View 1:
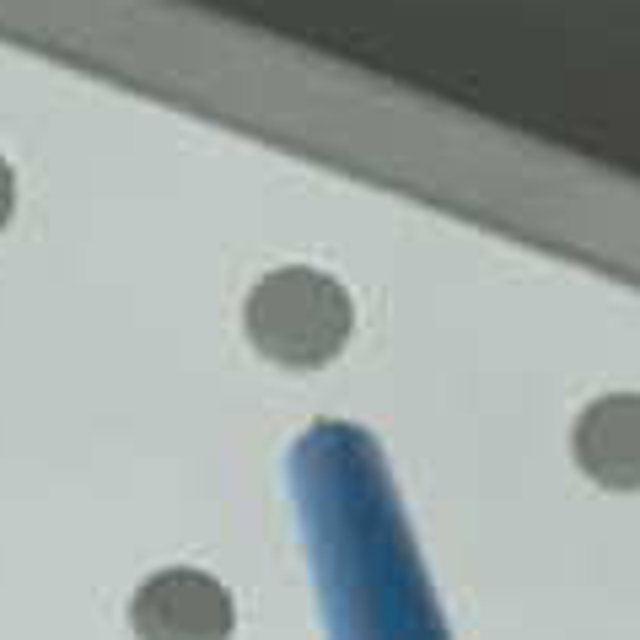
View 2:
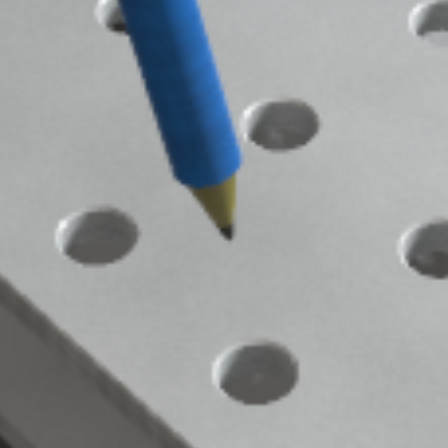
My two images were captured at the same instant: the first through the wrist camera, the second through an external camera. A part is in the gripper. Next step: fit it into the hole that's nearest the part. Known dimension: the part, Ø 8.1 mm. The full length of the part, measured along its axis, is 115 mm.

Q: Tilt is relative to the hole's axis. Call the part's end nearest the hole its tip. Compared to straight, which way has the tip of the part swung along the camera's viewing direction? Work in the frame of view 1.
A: Away from the camera

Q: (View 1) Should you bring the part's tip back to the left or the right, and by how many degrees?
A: The right, 10.9°

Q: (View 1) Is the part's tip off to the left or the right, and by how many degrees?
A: The left, 10.9°

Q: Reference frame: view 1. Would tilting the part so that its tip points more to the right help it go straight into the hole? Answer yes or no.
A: yes

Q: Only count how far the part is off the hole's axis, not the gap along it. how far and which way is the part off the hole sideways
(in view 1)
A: 4.0 mm right
